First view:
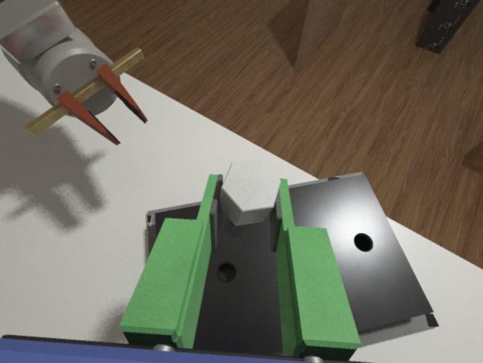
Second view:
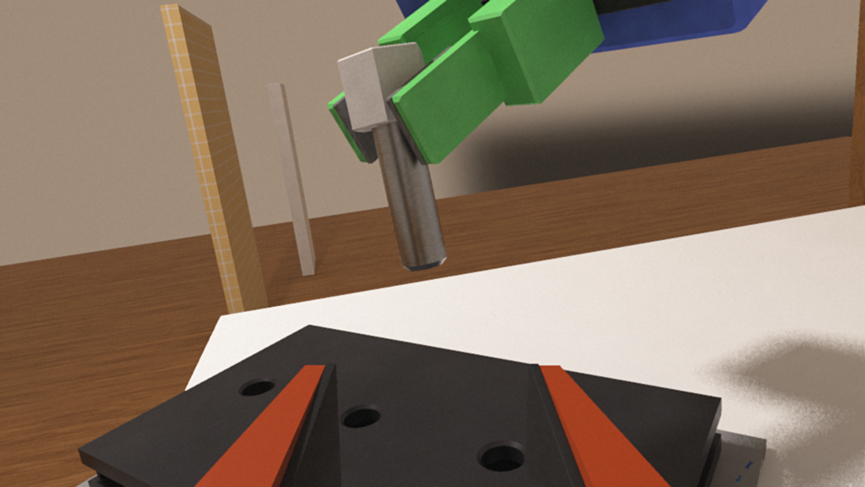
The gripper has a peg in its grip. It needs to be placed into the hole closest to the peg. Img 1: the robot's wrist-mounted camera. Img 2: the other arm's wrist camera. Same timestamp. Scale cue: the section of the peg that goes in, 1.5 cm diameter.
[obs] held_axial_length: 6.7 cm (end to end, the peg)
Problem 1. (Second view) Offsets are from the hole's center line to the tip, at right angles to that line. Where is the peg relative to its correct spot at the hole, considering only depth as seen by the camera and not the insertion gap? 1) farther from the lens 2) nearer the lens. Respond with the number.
2
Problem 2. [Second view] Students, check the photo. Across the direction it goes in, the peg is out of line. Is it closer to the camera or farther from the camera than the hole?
Closer
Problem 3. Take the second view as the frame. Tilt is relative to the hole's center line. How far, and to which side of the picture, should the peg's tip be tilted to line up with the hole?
5° to the left
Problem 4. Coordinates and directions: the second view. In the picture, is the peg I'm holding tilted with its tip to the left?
No
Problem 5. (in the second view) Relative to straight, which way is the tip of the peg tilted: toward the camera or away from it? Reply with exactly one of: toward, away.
toward
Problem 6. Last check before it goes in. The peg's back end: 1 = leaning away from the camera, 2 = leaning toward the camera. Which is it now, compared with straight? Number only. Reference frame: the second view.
1
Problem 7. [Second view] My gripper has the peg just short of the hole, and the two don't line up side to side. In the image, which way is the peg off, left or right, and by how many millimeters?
Left, 18.5 mm
